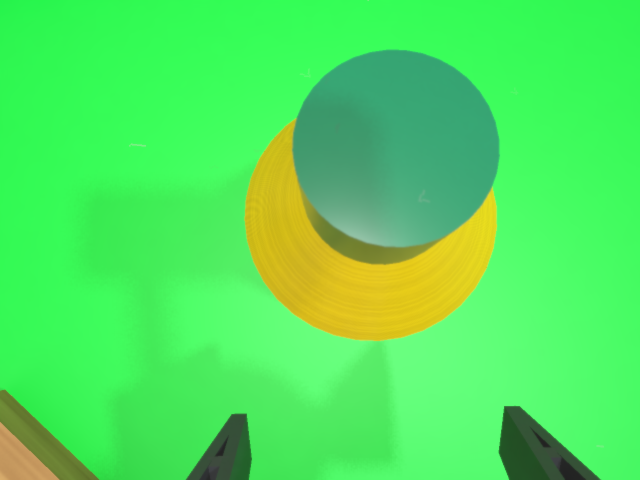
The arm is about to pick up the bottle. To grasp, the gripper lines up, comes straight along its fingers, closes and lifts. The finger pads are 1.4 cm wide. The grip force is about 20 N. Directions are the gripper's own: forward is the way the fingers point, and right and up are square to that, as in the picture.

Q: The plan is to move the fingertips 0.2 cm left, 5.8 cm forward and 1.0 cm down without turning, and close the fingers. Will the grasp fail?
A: Yes

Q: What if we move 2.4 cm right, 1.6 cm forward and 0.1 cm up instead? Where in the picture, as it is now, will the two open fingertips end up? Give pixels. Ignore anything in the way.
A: [344, 389] and [570, 382]

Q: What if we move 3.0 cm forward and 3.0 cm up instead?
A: [254, 274] and [474, 267]
